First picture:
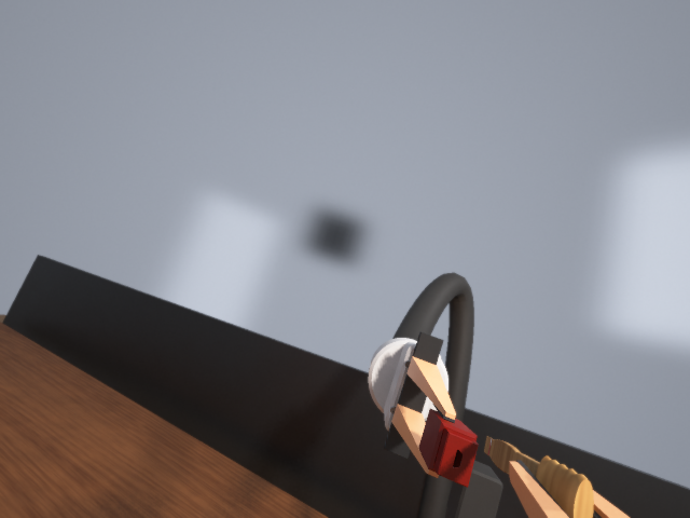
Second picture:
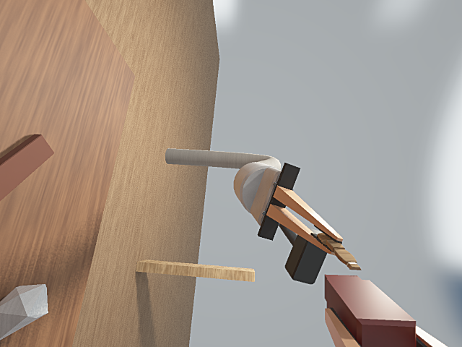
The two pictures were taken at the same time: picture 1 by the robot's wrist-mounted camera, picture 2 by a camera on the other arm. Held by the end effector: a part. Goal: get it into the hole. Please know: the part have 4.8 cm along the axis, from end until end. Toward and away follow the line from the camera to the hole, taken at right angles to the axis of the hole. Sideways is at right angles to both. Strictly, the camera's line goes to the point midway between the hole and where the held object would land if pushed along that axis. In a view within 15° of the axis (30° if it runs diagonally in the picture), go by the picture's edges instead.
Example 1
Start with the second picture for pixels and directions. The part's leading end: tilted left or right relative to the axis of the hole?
Left
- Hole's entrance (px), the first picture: (458, 459)
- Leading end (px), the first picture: (487, 444)
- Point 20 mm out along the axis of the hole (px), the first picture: (475, 483)
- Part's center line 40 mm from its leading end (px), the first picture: (559, 492)
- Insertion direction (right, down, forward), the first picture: [0.08, 0.25, 0.96]
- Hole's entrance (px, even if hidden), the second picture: (340, 286)
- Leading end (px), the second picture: (355, 268)
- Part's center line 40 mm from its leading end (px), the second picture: (328, 239)
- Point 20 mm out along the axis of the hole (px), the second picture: (324, 267)
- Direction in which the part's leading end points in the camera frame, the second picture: [-0.13, 0.05, -0.99]
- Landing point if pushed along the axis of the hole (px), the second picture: (360, 272)
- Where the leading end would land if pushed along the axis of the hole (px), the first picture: (483, 440)
